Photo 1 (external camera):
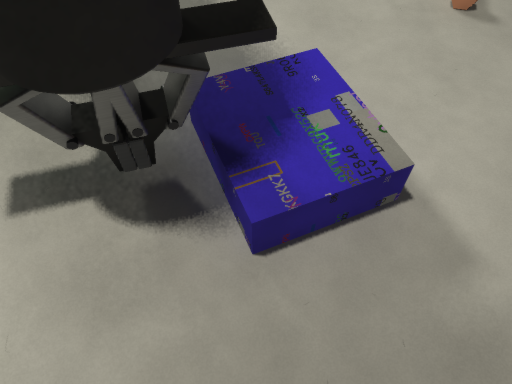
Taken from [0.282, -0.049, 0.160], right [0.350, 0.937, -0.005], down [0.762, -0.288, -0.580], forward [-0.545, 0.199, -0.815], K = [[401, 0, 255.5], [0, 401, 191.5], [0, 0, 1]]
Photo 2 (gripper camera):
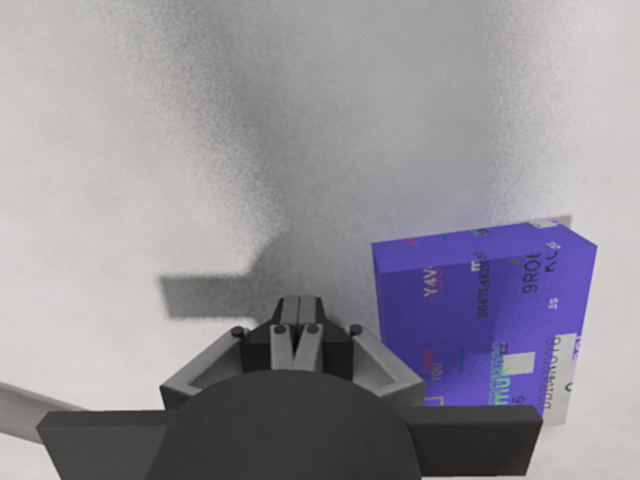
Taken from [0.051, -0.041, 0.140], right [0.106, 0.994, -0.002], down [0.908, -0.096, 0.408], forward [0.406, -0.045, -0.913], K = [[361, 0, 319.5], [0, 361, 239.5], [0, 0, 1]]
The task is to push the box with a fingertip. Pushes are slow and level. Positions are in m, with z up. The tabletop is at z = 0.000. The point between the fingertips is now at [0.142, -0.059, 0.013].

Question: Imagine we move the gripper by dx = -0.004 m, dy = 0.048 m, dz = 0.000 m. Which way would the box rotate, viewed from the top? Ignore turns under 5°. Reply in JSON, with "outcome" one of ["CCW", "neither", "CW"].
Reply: {"outcome": "CW"}

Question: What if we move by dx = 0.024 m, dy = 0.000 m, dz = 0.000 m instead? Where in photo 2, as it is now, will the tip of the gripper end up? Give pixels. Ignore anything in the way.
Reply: [308, 358]

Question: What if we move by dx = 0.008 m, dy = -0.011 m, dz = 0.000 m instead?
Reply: [279, 332]

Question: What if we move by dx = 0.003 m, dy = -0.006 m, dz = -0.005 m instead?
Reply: [288, 314]

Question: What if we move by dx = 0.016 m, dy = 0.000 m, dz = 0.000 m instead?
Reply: [305, 344]

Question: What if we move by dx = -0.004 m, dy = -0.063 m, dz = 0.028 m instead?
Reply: [122, 367]
